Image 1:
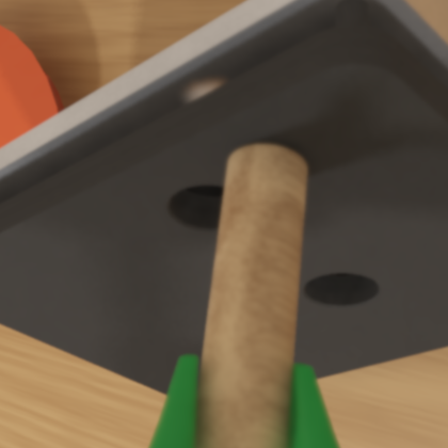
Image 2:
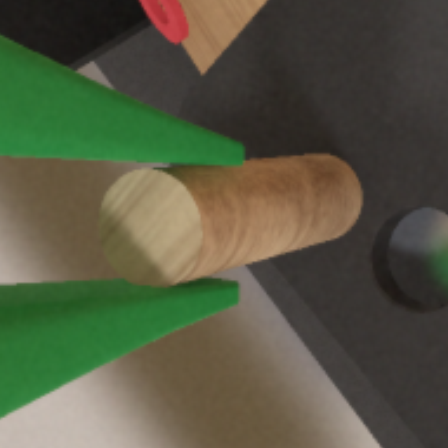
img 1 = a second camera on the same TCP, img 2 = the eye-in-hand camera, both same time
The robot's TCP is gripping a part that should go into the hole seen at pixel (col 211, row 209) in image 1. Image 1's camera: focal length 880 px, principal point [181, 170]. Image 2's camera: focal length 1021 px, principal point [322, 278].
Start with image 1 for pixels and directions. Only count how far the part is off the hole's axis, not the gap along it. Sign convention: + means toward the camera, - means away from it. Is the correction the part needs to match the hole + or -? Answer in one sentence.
The correction is -.
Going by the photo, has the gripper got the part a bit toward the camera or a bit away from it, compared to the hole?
A bit toward the camera, 14.9 mm.
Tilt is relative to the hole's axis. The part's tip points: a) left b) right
b
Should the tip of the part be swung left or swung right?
It should be swung left.
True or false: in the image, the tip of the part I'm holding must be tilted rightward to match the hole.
False
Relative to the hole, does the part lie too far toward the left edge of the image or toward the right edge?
It lies too far toward the right edge.
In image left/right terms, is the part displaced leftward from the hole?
No
